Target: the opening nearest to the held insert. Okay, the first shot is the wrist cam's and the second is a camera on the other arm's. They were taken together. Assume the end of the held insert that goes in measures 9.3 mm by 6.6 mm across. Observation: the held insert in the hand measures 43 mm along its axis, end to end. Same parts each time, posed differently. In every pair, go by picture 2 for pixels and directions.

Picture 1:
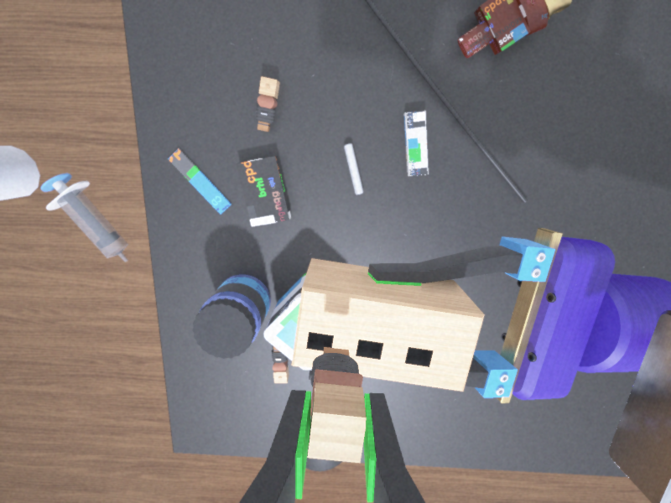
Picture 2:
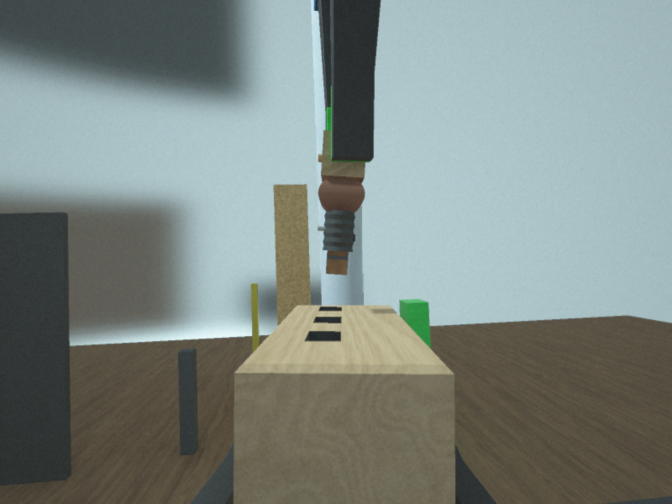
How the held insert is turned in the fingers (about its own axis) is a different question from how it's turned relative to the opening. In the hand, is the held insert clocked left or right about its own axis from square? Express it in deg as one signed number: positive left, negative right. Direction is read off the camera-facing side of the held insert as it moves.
6
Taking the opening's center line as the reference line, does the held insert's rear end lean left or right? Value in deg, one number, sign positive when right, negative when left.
4
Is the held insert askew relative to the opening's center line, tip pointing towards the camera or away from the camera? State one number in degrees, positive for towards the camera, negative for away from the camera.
-2
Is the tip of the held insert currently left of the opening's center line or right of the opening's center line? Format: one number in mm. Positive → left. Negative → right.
-1.9
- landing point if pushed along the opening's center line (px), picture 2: (336, 311)
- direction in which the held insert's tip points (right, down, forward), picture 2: [-0.06, 1.00, 0.00]

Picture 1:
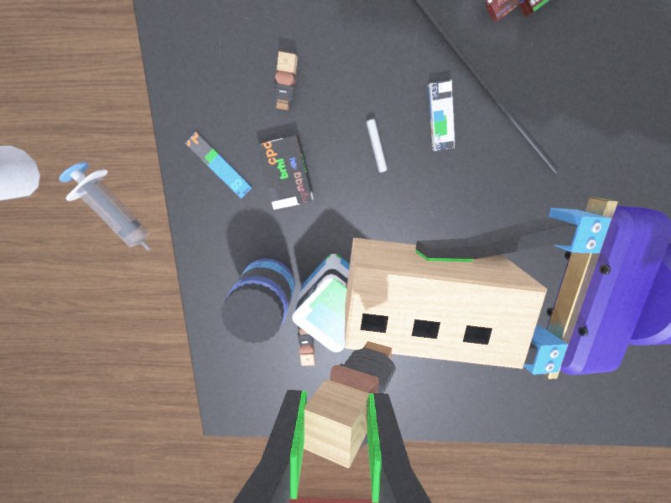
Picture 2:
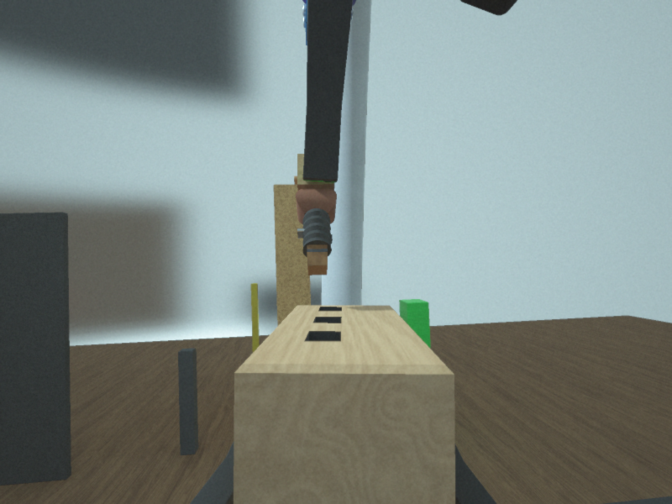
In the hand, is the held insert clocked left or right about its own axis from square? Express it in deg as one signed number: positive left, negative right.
0
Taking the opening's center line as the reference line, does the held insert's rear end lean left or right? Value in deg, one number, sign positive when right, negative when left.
-1
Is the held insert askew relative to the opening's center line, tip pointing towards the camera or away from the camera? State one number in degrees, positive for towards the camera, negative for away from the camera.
23
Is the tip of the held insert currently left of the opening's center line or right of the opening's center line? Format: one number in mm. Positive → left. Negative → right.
4.4
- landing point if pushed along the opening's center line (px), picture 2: (317, 309)
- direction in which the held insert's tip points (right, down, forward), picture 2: [0.04, 0.91, -0.42]

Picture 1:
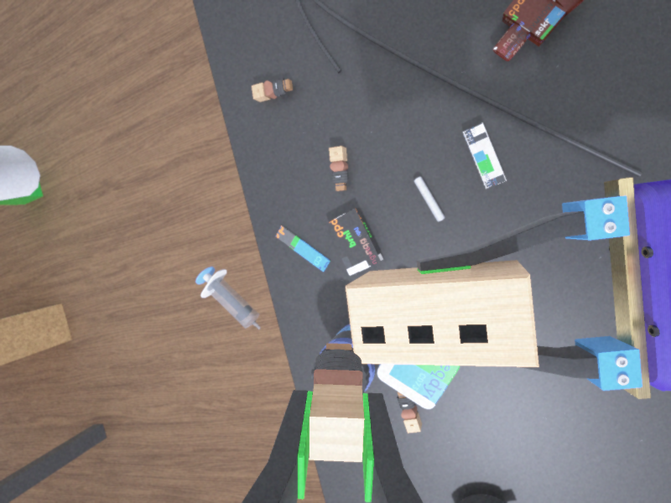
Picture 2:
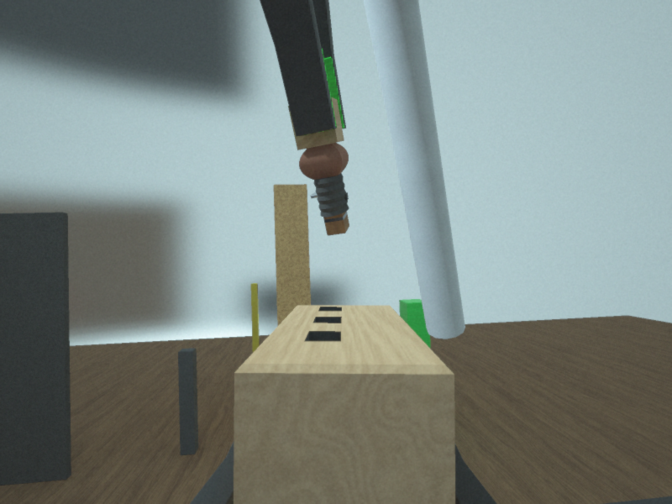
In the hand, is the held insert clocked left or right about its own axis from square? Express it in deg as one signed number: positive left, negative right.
0
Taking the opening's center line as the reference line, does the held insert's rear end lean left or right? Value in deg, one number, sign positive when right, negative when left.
-11
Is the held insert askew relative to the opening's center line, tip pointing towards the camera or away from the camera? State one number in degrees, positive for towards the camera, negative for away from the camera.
-18
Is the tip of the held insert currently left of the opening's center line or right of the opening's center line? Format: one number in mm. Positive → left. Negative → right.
-2.8
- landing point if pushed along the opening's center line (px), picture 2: (338, 306)
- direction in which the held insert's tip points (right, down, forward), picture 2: [0.19, 0.94, 0.28]

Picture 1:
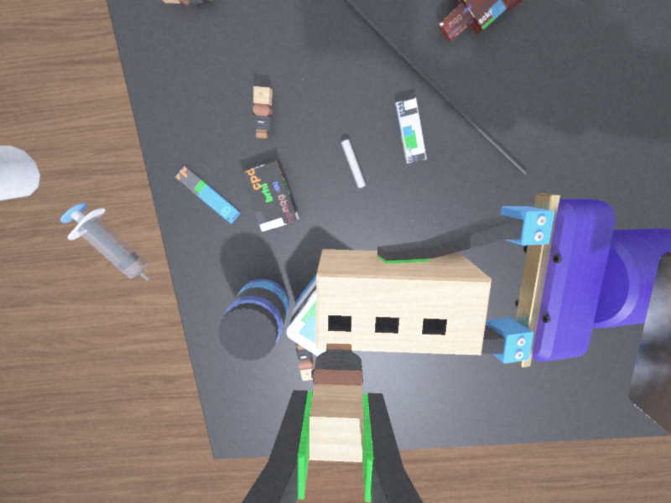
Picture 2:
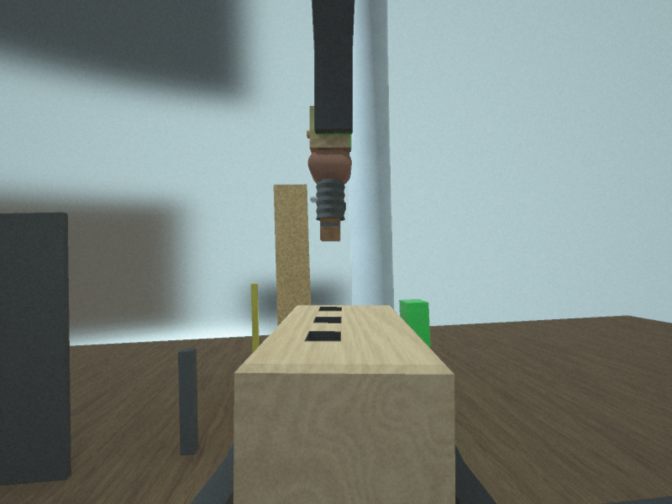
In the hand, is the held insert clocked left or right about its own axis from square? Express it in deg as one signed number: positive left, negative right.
0
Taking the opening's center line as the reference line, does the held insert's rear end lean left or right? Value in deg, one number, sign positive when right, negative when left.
0
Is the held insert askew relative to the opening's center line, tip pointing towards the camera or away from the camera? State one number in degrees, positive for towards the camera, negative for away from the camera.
0
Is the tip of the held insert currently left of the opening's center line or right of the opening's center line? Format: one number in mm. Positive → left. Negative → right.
0.0
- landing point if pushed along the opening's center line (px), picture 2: (330, 308)
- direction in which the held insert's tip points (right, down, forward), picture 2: [0.00, 1.00, -0.02]
